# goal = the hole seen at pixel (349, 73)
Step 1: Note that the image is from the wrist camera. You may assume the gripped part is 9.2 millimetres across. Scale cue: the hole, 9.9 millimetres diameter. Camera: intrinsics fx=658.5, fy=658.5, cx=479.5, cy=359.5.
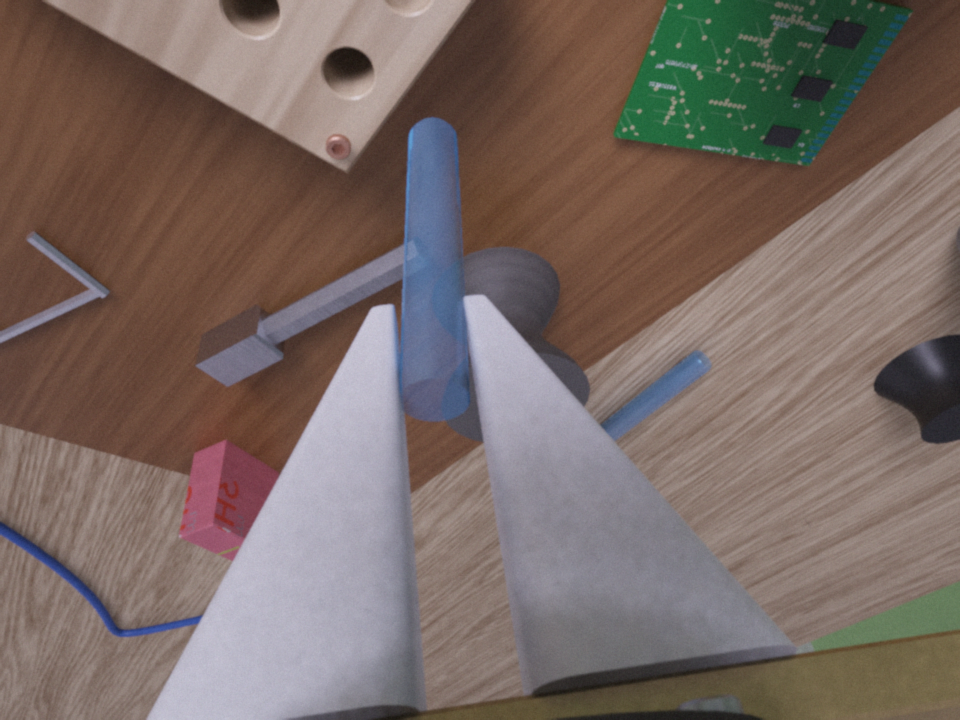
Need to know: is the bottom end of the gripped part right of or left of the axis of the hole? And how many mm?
right, 15.4 mm

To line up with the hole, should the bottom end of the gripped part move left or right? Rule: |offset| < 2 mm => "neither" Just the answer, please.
left

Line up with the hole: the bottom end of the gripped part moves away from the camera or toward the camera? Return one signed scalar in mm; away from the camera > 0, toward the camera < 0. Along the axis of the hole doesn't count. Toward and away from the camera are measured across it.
-4.9

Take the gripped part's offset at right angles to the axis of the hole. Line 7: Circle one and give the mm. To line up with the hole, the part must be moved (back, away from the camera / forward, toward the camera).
Forward, toward the camera, 4.9 mm

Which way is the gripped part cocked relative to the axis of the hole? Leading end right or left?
right

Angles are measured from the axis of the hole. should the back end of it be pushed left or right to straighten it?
right

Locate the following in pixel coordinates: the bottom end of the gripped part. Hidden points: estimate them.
(433, 137)

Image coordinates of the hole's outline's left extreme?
(323, 74)

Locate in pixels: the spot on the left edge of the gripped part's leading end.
(411, 137)

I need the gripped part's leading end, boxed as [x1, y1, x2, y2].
[411, 117, 454, 157]

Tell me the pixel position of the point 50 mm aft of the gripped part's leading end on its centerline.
(434, 331)

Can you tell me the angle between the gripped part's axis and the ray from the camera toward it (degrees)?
31°

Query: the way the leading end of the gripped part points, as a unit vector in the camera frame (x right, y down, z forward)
[-0.05, -0.76, 0.65]

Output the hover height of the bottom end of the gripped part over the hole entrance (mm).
15.4 mm

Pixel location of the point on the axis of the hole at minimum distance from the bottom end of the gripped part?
(348, 114)

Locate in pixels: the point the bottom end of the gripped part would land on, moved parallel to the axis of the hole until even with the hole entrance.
(427, 97)

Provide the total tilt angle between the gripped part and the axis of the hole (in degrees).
4°

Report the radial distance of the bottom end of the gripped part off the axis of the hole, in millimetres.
16.1 mm
